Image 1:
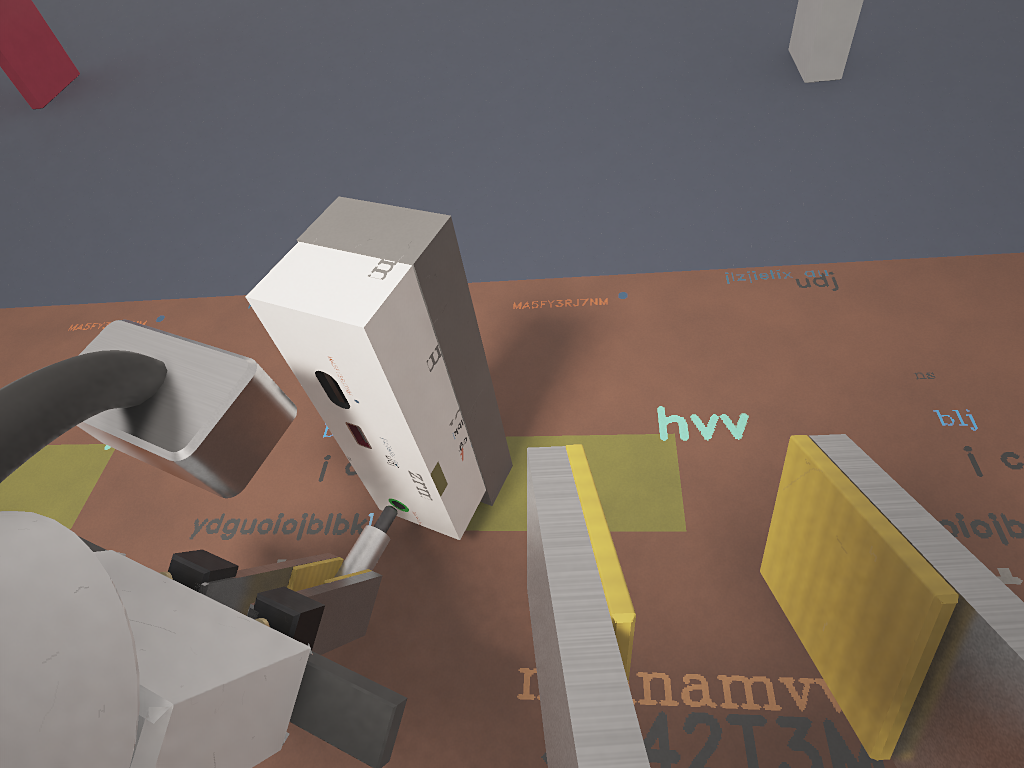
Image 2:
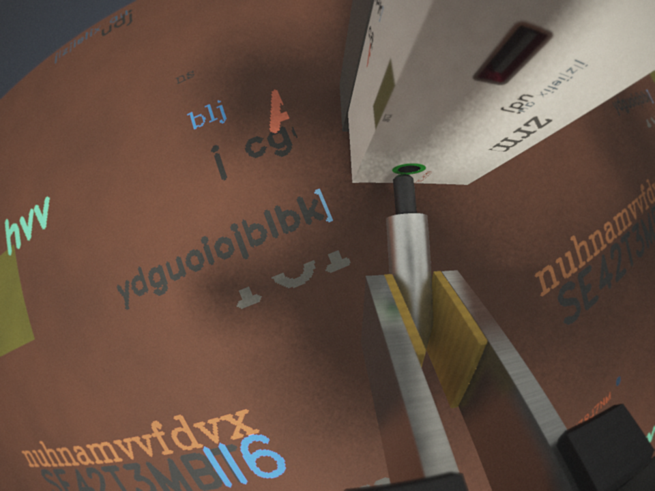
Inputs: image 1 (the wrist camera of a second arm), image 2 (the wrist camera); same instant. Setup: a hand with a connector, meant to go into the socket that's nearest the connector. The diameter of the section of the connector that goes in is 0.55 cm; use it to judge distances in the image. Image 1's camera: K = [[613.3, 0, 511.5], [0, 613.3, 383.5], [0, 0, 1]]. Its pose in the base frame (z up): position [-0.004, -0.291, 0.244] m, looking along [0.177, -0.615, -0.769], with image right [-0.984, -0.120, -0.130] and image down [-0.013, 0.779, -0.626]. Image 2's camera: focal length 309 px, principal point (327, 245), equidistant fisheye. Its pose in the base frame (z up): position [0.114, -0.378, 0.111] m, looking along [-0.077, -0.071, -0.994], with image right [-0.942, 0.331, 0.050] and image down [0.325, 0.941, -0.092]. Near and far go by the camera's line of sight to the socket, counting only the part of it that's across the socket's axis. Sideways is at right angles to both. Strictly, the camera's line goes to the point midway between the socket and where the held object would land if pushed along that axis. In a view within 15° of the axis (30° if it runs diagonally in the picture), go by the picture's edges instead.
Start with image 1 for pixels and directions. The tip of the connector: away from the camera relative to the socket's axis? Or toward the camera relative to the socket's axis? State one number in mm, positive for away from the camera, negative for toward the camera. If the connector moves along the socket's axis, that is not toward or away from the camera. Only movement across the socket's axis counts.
1

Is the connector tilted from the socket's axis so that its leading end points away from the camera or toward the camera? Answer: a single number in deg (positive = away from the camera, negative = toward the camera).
0

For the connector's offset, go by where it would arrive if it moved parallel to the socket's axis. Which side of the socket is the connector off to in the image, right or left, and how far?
Left, 1 mm

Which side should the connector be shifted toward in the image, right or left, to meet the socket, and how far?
Right, 1 mm

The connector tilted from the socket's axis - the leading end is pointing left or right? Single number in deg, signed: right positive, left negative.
0
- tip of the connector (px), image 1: (392, 508)
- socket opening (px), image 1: (398, 505)
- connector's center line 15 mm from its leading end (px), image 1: (372, 542)
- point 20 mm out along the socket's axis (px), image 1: (371, 550)
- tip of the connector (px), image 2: (402, 176)
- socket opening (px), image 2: (409, 169)
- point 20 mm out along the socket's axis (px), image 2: (415, 244)
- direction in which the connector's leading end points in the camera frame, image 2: [-0.04, -0.99, 0.09]
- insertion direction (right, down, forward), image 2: [-0.03, -1.00, 0.09]
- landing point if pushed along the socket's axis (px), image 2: (402, 169)
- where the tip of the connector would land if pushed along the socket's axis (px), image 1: (395, 504)
